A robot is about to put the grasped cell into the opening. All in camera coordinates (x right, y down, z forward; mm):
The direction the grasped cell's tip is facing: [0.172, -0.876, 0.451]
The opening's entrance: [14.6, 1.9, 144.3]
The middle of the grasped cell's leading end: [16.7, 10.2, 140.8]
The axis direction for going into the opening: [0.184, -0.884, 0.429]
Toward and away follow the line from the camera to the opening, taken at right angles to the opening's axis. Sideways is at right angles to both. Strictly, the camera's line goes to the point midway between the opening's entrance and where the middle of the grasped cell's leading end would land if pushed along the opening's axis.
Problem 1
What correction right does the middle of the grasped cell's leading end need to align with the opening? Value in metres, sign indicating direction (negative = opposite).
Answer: -0.0037
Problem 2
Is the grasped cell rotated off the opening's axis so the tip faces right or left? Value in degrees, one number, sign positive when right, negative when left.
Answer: -1
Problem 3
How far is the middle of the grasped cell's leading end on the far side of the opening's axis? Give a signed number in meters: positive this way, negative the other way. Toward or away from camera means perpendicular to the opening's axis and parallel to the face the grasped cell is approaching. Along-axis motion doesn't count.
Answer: +0.0006
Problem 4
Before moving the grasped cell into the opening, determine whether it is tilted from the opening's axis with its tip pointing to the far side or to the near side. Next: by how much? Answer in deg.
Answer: Far side, 1°
